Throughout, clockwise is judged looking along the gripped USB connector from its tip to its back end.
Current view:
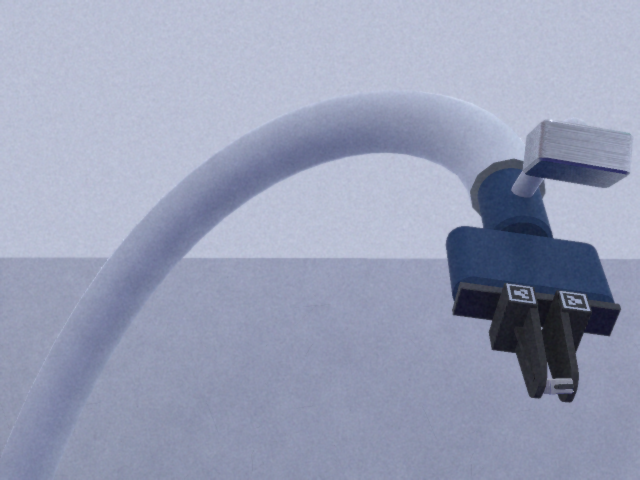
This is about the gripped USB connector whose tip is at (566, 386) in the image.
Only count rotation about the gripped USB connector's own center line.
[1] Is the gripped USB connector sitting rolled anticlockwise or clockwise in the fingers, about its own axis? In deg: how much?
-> 11° anticlockwise
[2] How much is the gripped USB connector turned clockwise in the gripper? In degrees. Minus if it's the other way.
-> -11
